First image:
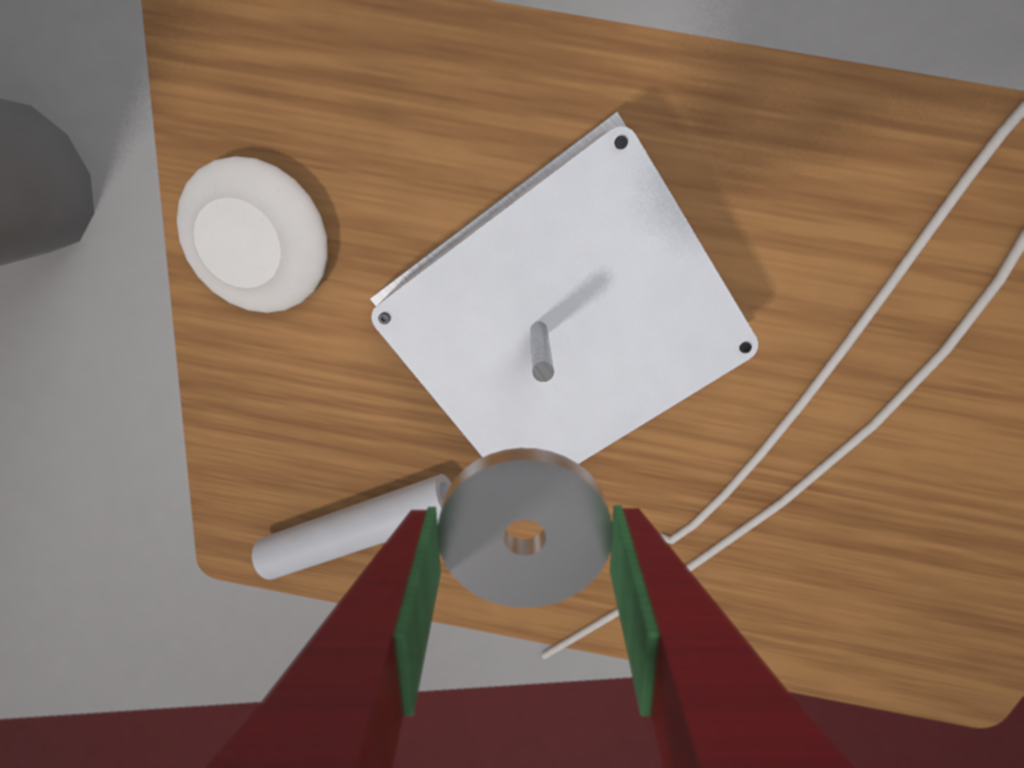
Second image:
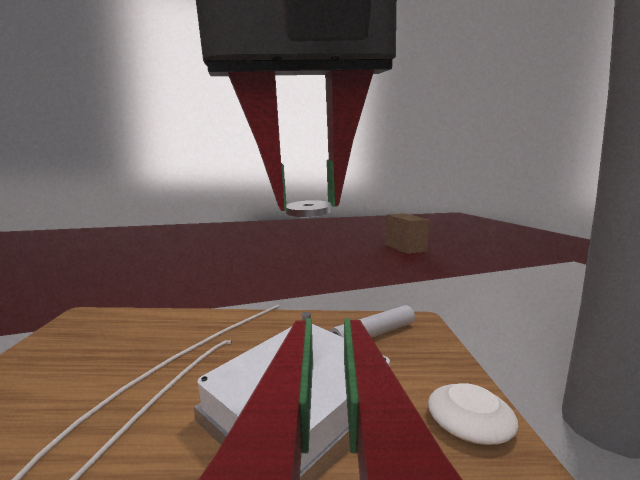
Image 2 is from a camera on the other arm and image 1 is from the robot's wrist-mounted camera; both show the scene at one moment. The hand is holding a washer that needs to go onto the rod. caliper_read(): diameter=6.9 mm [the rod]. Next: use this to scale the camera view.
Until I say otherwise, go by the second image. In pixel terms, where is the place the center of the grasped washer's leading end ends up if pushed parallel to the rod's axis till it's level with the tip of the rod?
(313, 311)
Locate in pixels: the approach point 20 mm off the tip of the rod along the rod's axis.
(304, 289)
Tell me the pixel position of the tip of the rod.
(306, 314)
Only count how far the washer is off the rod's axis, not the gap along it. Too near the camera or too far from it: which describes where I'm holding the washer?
Too far from it.
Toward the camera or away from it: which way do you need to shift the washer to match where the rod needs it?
Toward
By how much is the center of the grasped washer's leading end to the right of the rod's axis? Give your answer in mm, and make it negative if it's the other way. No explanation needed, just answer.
5.9
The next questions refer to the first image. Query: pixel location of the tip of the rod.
(543, 371)
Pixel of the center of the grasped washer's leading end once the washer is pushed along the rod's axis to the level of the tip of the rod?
(523, 378)
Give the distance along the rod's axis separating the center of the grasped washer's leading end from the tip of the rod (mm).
77.1 mm
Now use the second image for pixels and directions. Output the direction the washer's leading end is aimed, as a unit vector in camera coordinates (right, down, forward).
[0.04, 0.95, 0.30]
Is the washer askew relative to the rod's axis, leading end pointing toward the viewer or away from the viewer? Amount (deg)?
0 degrees
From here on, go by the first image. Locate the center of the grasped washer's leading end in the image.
(524, 522)
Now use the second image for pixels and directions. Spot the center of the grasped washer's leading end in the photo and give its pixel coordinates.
(308, 211)
